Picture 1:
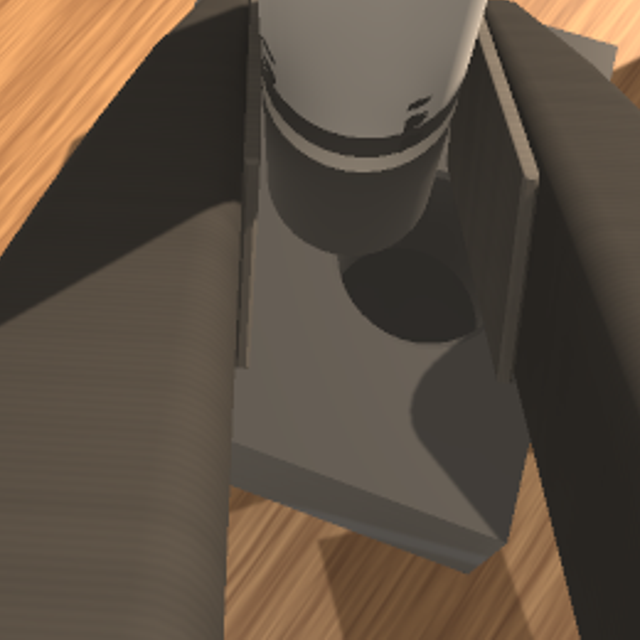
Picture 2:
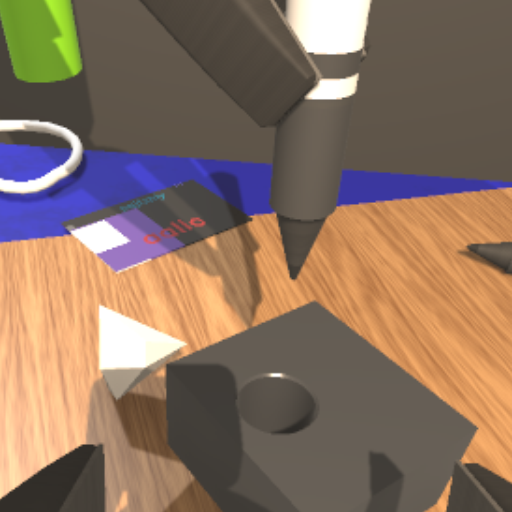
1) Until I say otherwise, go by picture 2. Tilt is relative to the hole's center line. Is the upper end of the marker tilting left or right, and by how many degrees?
Left, 1.8 degrees
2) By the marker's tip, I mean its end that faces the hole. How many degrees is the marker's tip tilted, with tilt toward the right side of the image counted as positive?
1.8°
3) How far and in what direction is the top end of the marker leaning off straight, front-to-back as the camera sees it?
2.0° away from the camera
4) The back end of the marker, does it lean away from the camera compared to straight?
Yes
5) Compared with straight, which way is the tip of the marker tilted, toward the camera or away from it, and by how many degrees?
Toward the camera, 2.0°
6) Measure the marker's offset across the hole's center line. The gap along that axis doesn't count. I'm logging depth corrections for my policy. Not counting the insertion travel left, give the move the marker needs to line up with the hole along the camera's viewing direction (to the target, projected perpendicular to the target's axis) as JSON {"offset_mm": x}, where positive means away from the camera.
{"offset_mm": -14.9}
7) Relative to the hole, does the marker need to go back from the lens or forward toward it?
Forward toward the lens, 14.9 mm.
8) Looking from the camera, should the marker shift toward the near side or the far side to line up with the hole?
Near side
